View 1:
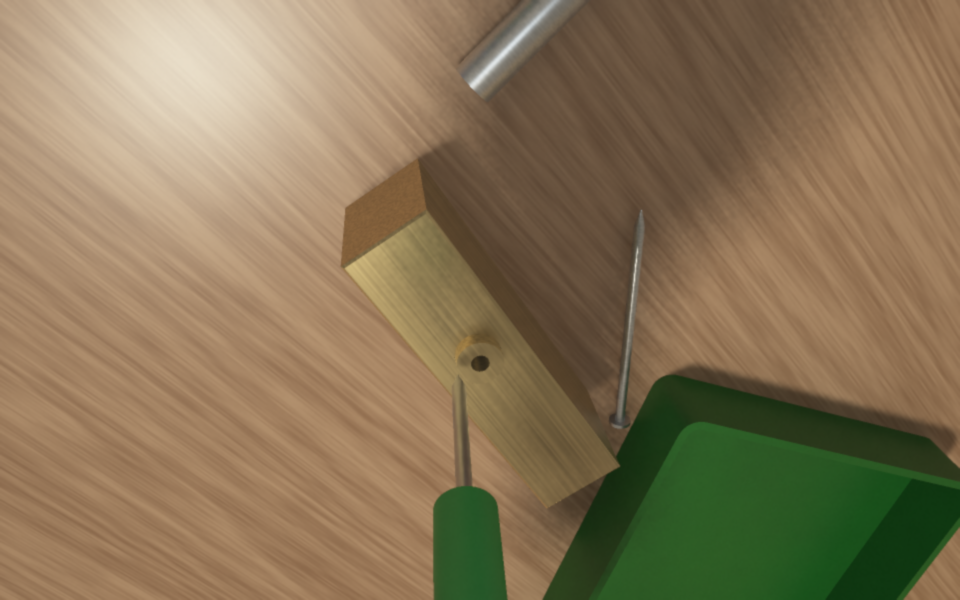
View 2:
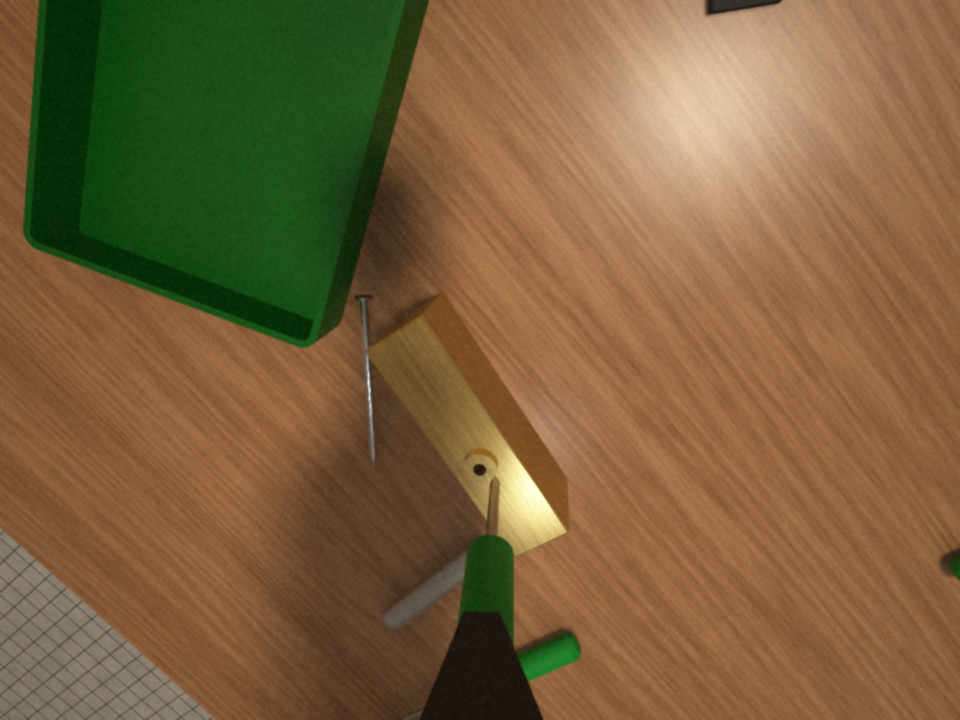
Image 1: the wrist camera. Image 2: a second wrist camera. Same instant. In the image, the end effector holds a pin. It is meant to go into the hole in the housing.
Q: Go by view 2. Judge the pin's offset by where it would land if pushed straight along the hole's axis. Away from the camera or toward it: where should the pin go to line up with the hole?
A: Away from it
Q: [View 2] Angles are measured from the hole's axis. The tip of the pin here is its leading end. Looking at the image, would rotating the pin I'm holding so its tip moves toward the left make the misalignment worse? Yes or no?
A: Yes
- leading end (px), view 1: [458, 375]
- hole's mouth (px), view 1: [480, 363]
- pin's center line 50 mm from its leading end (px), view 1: [467, 552]
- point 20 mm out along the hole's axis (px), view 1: [492, 416]
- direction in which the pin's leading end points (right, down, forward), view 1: [-0.05, -0.49, 0.87]
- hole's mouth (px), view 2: [479, 469]
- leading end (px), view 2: [495, 476]
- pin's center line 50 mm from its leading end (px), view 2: [488, 580]
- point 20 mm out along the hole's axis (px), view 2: [470, 504]
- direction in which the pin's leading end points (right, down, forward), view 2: [0.05, -0.28, 0.96]
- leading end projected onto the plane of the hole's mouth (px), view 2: [496, 470]
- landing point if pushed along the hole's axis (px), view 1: [456, 365]
